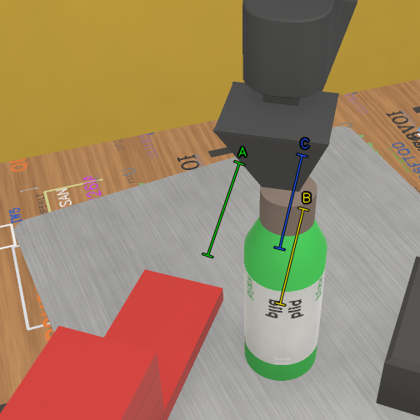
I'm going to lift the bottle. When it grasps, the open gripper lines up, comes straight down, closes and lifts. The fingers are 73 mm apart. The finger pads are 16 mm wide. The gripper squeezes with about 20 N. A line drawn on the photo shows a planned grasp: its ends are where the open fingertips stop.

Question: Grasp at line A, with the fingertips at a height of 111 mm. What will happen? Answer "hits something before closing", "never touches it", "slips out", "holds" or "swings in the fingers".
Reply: never touches it
